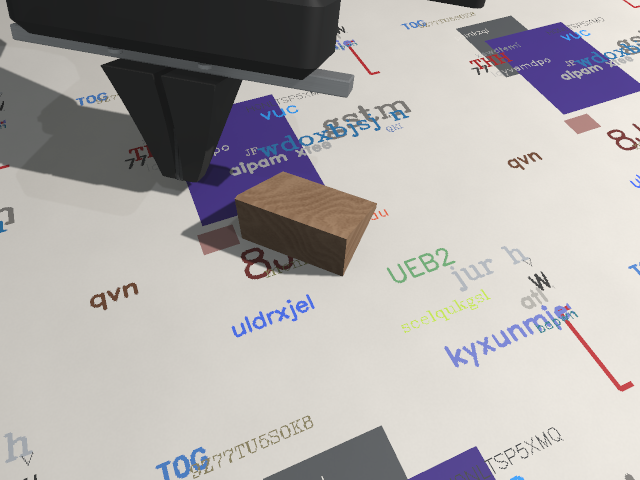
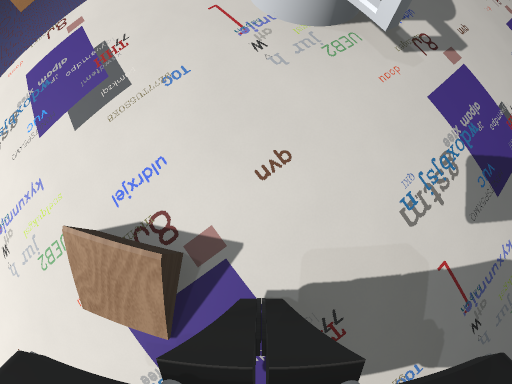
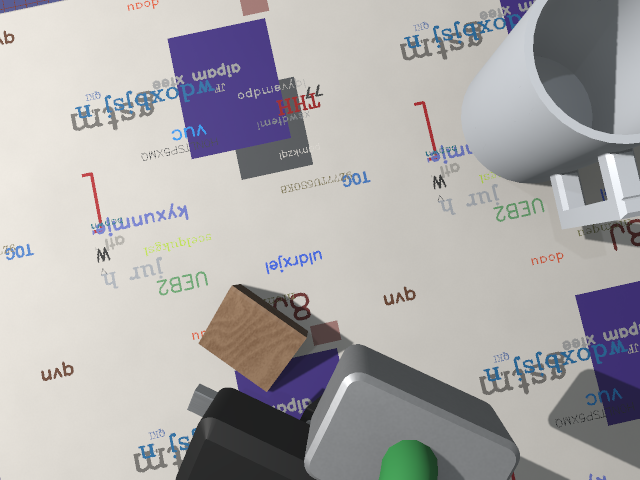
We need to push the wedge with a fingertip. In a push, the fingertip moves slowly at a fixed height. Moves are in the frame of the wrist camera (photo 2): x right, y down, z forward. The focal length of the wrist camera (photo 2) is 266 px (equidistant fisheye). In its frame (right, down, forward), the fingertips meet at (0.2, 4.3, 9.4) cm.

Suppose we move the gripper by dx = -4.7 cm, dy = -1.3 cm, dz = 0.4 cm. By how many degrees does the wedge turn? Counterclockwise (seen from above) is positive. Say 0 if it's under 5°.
13

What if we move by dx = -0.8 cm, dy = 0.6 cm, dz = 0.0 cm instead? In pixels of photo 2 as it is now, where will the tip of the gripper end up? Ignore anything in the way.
(239, 320)
